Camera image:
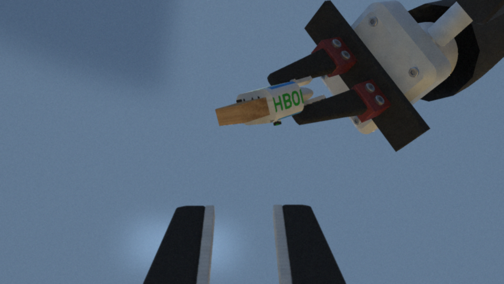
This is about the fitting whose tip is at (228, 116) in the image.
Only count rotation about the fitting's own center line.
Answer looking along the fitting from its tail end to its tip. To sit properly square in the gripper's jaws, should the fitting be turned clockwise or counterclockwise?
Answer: Clockwise
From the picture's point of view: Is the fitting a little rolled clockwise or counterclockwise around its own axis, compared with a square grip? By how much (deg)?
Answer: 29 deg clockwise
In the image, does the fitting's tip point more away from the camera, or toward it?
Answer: Toward
